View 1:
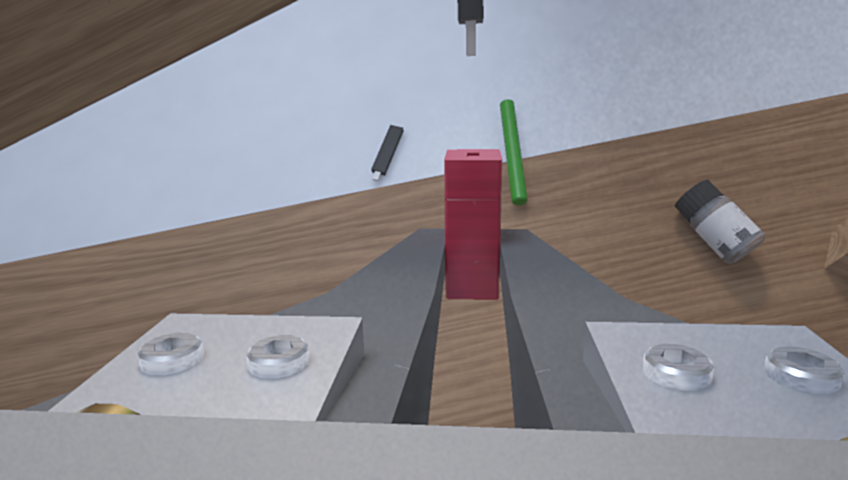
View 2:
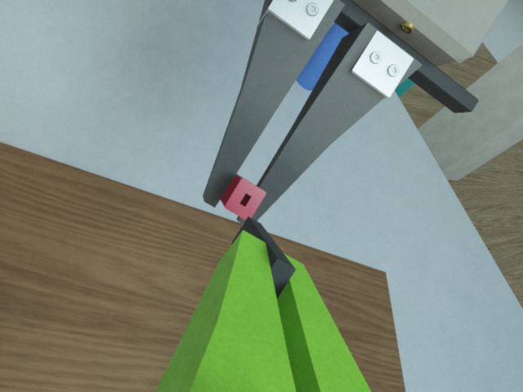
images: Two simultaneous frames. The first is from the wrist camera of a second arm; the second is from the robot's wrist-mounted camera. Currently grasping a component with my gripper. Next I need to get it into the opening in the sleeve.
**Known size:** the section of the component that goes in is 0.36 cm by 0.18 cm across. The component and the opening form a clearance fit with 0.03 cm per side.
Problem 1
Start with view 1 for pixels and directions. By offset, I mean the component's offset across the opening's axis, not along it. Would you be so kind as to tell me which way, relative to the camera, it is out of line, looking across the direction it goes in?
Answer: Away from the camera
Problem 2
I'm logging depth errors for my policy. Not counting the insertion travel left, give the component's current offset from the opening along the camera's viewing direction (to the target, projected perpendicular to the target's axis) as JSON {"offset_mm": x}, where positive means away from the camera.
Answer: {"offset_mm": 7}
